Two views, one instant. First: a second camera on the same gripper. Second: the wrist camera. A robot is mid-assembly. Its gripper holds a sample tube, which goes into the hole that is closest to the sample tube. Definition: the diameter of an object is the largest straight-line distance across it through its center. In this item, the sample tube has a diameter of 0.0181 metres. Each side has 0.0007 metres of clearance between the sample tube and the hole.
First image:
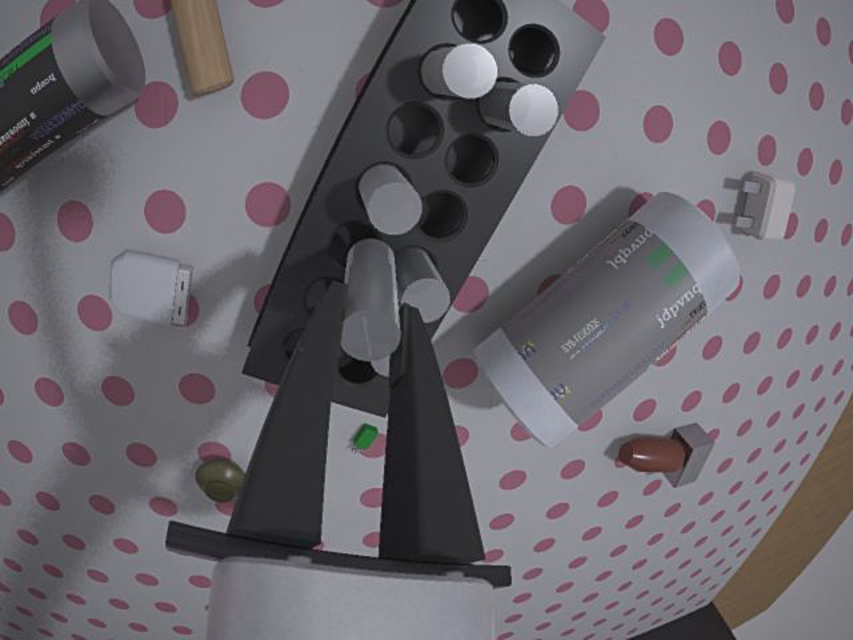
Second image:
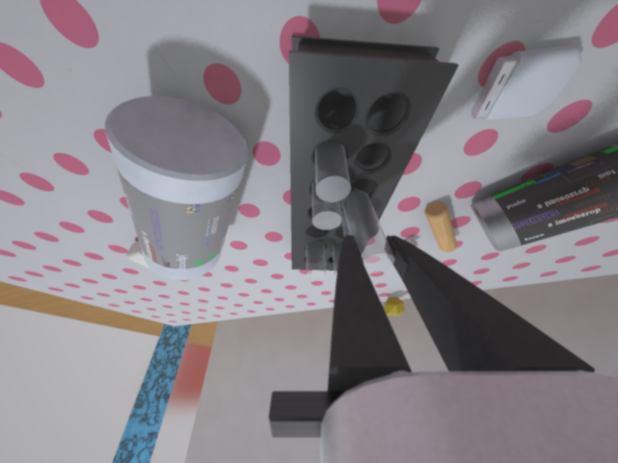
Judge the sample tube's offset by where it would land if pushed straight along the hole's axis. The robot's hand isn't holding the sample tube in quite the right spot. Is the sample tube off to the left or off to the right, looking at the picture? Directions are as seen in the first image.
It's off to the right.
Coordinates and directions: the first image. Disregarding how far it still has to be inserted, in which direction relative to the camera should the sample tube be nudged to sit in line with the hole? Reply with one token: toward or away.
toward
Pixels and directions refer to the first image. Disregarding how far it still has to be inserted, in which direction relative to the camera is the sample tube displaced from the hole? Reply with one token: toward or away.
away
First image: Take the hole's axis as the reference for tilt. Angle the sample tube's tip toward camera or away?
away
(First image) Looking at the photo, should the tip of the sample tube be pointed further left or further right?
It should be pointed further left.
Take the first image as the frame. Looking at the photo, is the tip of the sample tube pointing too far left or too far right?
It's pointing too far right.
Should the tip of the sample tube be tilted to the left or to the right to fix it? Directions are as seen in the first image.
The tip should be tilted to the left.
